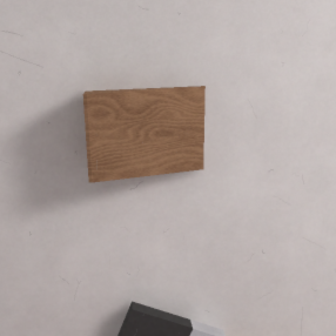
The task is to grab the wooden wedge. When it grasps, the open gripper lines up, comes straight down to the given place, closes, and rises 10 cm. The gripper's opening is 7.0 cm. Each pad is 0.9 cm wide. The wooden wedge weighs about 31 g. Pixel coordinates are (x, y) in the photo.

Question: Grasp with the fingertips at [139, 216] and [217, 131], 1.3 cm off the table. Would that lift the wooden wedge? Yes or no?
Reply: No
